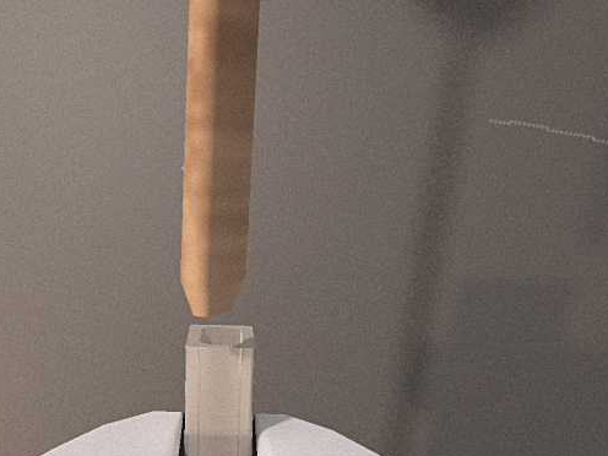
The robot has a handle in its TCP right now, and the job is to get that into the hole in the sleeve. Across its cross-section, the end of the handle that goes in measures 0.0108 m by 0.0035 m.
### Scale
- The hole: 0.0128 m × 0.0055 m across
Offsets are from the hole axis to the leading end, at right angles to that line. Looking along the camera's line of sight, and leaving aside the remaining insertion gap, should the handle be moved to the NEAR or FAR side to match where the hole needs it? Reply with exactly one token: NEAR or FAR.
FAR

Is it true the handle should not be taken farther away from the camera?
No

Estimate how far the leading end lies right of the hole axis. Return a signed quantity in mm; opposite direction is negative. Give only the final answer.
-1.0

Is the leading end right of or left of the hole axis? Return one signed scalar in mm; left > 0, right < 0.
1.0

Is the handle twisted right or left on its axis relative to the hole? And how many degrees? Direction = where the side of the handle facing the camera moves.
31 deg left

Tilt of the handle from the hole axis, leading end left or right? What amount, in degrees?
1 deg left
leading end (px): (212, 312)
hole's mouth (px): (220, 335)
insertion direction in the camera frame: [-0.03, 0.96, 0.29]
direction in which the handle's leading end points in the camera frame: [-0.05, 0.95, 0.30]
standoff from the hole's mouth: 5.5 mm
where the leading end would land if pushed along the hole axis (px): (211, 360)
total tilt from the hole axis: 2 deg
